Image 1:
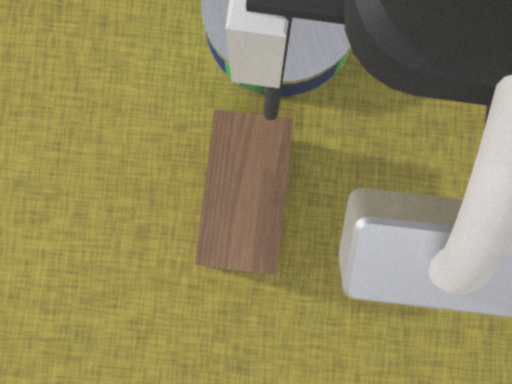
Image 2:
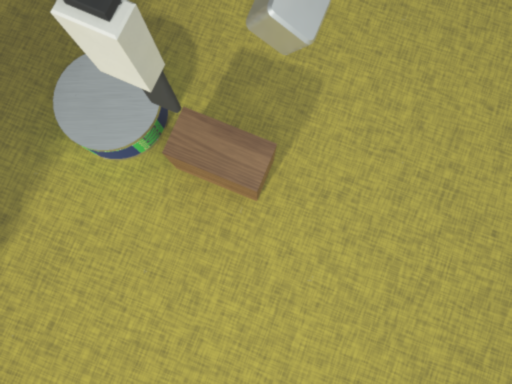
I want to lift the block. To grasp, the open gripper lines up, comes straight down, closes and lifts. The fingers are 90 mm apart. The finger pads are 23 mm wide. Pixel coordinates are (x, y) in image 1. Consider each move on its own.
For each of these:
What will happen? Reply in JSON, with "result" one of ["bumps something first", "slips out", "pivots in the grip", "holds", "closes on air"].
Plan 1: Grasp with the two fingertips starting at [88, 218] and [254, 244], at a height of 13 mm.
{"result": "bumps something first"}
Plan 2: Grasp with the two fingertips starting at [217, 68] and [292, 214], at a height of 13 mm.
{"result": "bumps something first"}
